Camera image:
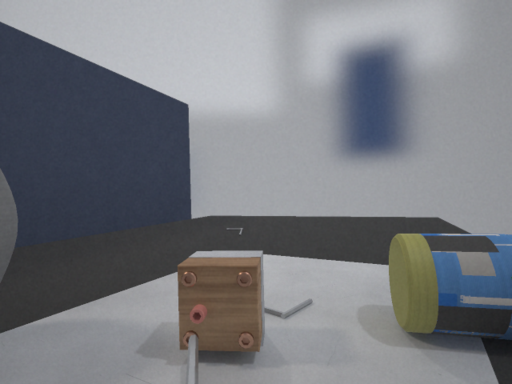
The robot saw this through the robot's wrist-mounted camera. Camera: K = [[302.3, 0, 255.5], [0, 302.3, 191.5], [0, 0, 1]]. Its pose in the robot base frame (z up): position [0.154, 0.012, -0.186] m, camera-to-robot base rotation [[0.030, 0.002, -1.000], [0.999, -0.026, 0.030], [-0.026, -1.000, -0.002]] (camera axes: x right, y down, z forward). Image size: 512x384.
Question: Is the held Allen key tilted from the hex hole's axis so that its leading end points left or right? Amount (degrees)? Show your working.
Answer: Leading end at (193, 338)
20 mm back along its center line: (192, 373)
If it were straight, that would be at (171, 374)
The difference has a component of 19.7 px right
At about 3.56 px/mm, that's 19.7 / 3.56 = 5.5 mm
Its back end leans asin(5.5 / 20) = 16° that way, so its leading end points left
So: 16° left
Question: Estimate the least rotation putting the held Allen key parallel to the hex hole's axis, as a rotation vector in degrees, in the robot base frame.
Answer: [0, 0, -16]
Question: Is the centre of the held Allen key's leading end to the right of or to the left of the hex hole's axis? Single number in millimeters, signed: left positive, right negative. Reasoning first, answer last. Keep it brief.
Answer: Leading end at (193, 338), hex hole at (196, 316)
Gap along the axis ≈ 22.7 mm
Pushed straight in, it lands at (210, 312)
Its miss has a component of 13.2 px right
Scale that way ≈ 2.36 px/mm
Offset = 13.2 / 2.36 = 5.6 mm
So: -5.6
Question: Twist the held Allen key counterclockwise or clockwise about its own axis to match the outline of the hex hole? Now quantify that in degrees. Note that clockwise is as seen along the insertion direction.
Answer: Can't tell exactly from this view: probably between 7° clockwise and 24° counterclockwise. I'd look again from closer, or from another side.
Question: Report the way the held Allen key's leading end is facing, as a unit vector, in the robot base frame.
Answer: [-0.99, -0.16, 0.00]
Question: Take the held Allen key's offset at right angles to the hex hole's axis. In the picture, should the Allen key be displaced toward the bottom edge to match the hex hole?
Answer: Yes
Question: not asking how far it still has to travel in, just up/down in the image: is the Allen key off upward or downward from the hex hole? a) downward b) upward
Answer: b
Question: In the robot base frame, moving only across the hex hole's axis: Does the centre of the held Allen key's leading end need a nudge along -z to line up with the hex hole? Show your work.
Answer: Move right ≈ -5.6 mm, along [0.12, 0.99, -0.03]
Move toward the bottom of the picture ≈ 2.0 mm, along [0.00, -0.03, -1.00]
z: -5.6 × -0.03 + 2.0 × -1.0 = -1.8 mm
So: yes
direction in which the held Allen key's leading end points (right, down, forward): [-0.19, 0.00, 0.98]
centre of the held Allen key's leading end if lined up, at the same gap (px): (177, 343)
